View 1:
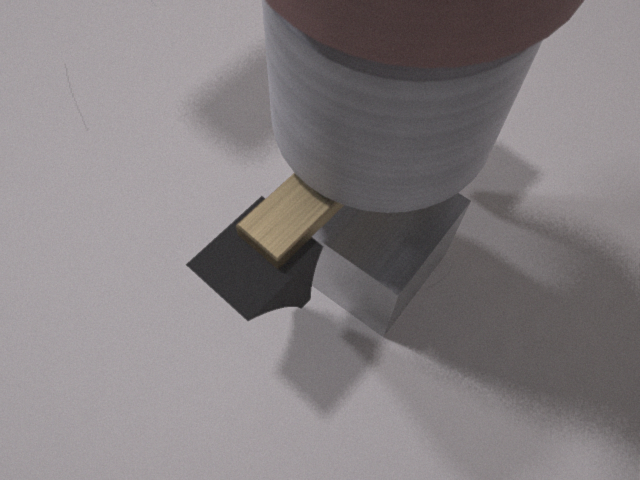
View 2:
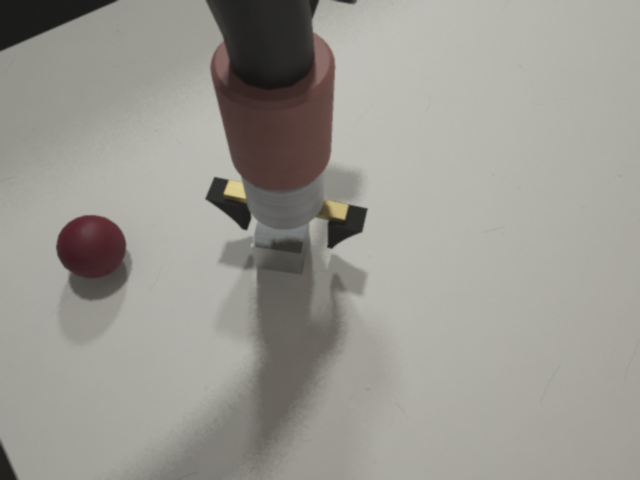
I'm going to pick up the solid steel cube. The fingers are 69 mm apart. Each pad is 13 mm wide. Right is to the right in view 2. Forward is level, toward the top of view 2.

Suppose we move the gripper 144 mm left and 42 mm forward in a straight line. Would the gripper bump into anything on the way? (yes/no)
yes
